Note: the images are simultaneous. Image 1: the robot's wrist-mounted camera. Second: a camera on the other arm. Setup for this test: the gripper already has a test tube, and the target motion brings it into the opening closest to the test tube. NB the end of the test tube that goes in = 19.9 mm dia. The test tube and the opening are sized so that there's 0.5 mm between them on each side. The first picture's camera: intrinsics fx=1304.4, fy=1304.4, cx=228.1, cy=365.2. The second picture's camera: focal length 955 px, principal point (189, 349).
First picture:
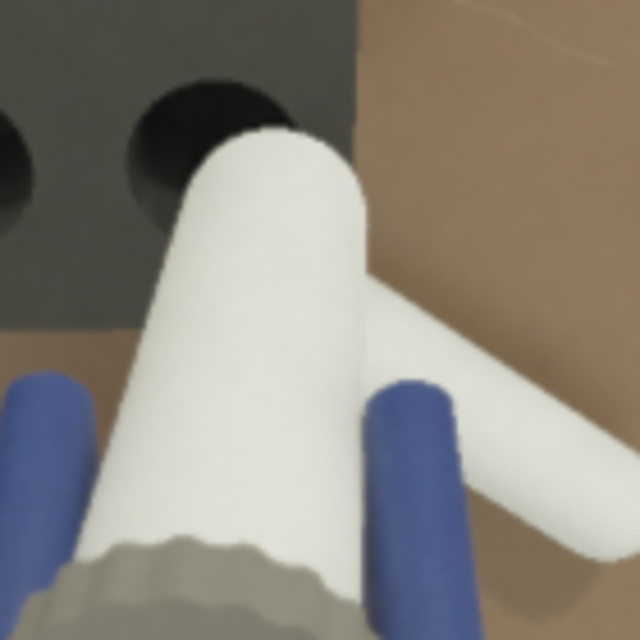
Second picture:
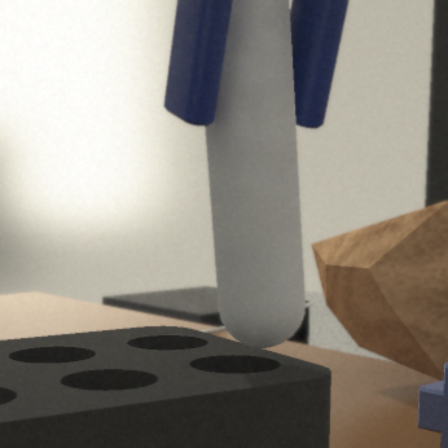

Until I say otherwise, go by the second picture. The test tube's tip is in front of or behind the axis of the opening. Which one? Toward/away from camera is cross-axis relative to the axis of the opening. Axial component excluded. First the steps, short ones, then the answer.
The second picture: tip at (264, 346), opening at (234, 363)
The first picture: tip at (279, 187), opening at (215, 166)
Let g be the gap along the axis, d the offset away from the second picture's camera, and s the offset to the right in the second picture
s ≈ 6.8 mm
In the second picture it looks 4.1 mm out along the axis: 0.98 g + 0.2 d = 4.1
In the first picture it looks 2.0 mm out along the axis: 0.39 g - 0.8 d + 0.46 s = 2.0
Solving: g = 3.5 mm, d = 3.1 mm
Final answer: behind
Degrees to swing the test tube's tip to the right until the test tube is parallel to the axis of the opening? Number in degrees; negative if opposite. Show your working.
Tip at (264, 346)
50 mm back along its center line: (250, 123)
If it were straight, that would be at (267, 123)
The difference has a component of 17.4 px to the left
At about 4.57 px/mm, that's 17.4 / 4.57 = 3.8 mm
Its back end leans asin(3.8 / 50) = 4° that way, so its tip points to the right
Final answer: -4
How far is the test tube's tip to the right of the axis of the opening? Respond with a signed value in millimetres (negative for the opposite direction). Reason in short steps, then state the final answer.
Tip at (264, 346), opening at (234, 363)
Gap along the axis ≈ 3.6 mm
Pushed straight in, it lands at (264, 361)
Its miss has a component of 29.5 px to the right
Scale that way ≈ 4.36 px/mm
Offset = 29.5 / 4.36 = 6.8 mm
Final answer: +6.8
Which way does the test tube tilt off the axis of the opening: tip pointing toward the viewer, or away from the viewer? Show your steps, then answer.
If it were straight, the test tube would be seen about 79° from end-on
It's seen about 77° from end-on
Its back end leans 79 - 77 = 2° toward the viewer, so its tip points away from the viewer
Final answer: away
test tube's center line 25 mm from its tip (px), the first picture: (263, 289)
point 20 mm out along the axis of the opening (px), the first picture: (212, 242)
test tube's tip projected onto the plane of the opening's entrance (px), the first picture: (279, 175)
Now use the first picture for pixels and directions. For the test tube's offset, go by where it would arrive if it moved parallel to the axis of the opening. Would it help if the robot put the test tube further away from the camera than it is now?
No
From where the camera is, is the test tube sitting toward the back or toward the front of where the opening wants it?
back
